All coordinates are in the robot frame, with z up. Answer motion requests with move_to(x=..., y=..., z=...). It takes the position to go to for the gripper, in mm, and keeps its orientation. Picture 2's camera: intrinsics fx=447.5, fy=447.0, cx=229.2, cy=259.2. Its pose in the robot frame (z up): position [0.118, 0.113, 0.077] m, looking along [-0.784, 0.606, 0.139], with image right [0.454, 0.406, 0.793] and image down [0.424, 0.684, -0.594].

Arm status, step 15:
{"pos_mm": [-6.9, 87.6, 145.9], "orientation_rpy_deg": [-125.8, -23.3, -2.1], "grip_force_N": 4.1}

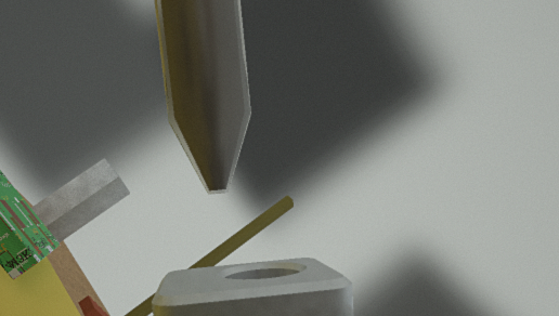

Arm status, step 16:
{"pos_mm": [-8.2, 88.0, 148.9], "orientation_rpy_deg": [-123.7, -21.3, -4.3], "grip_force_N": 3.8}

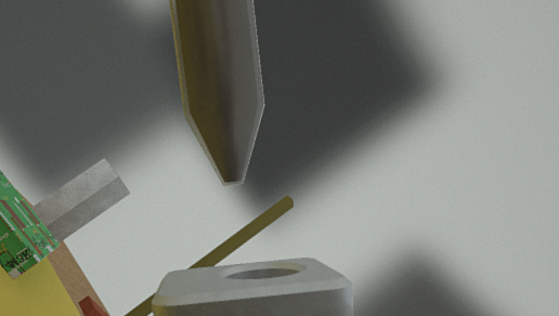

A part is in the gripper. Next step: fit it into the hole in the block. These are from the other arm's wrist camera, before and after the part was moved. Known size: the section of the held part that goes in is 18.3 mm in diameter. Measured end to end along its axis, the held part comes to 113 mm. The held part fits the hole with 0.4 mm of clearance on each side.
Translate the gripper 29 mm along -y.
move_to(x=-8.2, y=59.0, z=148.9)

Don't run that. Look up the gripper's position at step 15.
[-6.9, 87.6, 145.9]
